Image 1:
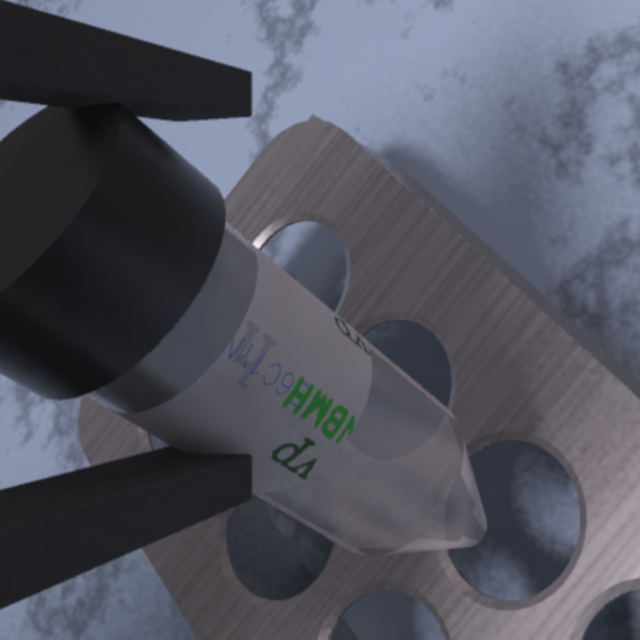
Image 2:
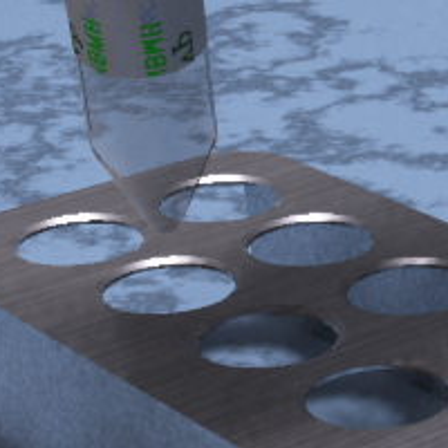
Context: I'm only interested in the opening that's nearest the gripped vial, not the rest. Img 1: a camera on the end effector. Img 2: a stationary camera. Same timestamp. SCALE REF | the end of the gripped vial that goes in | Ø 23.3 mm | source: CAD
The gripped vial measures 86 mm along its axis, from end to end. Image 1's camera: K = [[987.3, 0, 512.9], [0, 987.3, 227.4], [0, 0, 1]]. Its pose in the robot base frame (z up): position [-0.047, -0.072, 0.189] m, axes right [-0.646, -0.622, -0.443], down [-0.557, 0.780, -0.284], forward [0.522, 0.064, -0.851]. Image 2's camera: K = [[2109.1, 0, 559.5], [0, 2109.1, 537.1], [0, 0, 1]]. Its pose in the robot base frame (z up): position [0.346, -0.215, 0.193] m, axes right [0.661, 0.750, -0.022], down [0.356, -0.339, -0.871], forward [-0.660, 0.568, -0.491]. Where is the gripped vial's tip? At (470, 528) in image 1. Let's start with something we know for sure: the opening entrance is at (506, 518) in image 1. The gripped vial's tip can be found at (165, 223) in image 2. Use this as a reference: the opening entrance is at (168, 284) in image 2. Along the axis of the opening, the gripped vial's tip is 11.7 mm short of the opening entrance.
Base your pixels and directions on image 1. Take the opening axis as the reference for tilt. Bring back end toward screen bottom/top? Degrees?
Toward screen bottom, 19.0°
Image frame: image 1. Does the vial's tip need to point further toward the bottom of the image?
No
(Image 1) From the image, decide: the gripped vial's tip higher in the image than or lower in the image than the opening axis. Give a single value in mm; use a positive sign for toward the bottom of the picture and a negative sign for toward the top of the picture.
1.9
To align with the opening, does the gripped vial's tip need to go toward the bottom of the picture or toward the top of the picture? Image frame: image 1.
up
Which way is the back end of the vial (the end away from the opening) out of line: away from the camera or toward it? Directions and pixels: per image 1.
Away from the camera
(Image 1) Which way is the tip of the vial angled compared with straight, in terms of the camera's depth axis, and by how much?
Toward the camera, 6.4°
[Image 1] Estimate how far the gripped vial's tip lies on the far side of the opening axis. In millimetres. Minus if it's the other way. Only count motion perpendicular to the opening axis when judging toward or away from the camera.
0.2
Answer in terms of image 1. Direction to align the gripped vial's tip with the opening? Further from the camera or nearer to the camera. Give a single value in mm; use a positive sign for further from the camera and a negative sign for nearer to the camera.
-0.2
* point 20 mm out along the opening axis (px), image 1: (445, 513)
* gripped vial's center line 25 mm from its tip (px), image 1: (375, 461)
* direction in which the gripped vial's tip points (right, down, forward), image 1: [0.49, 0.57, 0.66]
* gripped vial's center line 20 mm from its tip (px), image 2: (154, 139)
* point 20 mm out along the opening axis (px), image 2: (156, 185)
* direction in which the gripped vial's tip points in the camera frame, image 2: [-0.04, 0.65, 0.76]
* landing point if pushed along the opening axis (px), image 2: (172, 280)
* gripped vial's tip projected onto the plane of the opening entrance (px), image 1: (504, 530)
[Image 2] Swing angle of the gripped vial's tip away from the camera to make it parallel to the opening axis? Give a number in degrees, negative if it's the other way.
-20.0
